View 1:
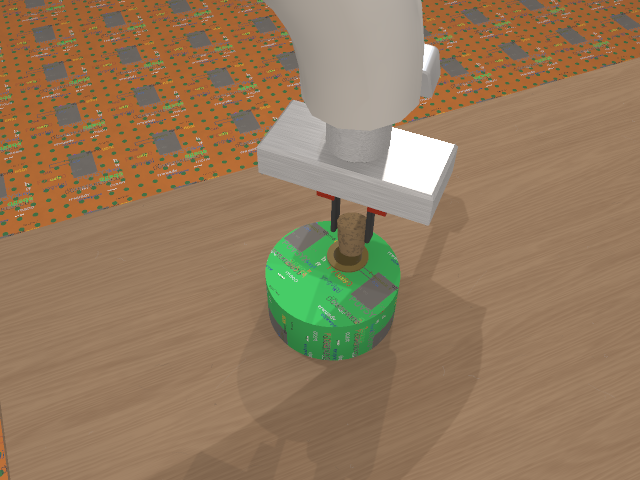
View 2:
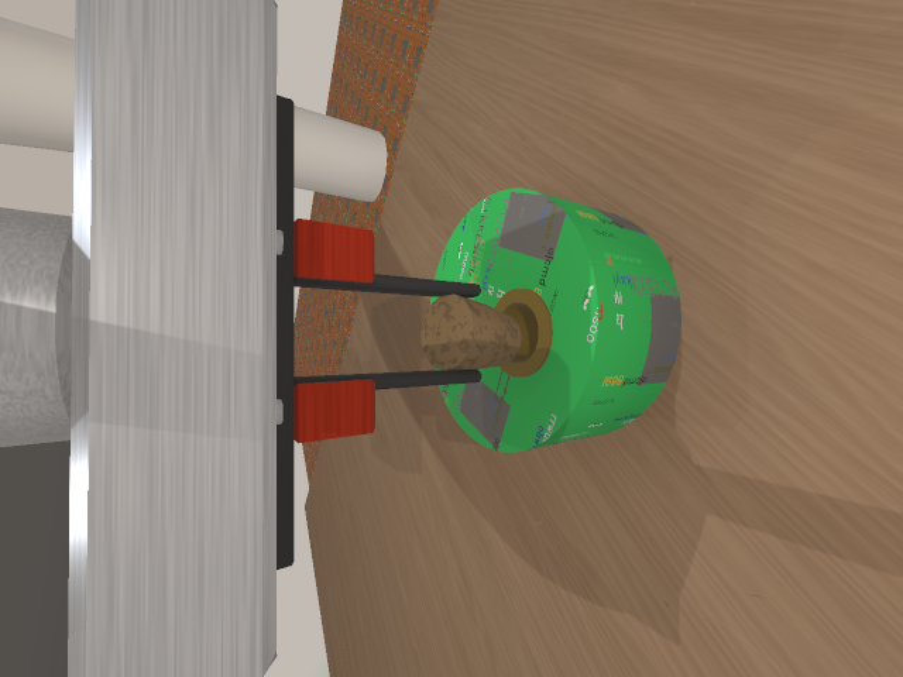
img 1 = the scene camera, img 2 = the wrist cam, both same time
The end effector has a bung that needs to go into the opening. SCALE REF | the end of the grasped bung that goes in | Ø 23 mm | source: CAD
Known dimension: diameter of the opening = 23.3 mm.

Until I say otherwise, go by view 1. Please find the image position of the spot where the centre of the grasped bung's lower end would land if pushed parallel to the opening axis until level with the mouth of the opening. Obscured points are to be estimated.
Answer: (350, 255)
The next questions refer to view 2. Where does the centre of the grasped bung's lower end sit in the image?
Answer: (499, 339)
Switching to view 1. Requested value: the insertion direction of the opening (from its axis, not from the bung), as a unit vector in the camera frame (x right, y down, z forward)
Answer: [-0.01, 0.65, 0.76]
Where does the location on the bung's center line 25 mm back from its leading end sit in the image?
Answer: (352, 223)
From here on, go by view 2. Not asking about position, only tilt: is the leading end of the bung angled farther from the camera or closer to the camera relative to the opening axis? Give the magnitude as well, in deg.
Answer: Farther, 12°
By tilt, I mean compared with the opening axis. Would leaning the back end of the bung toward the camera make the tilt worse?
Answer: Yes
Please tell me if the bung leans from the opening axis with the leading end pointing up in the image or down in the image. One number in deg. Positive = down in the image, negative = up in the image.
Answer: 5
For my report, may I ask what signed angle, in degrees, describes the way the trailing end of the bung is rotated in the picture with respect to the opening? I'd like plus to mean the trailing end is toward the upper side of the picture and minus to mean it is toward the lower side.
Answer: +5°
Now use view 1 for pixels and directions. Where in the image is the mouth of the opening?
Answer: (347, 254)
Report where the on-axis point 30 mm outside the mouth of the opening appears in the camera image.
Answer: (349, 230)
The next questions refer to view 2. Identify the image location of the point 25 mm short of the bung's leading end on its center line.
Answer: (450, 332)
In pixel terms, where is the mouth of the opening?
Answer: (516, 332)
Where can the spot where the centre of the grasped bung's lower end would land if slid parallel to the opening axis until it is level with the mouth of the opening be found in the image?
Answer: (516, 339)
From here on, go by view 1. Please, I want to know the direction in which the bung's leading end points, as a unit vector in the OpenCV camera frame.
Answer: [-0.01, 0.81, 0.59]
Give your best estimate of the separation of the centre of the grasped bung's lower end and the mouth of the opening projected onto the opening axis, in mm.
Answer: 8.3 mm
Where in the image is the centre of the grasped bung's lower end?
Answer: (351, 249)
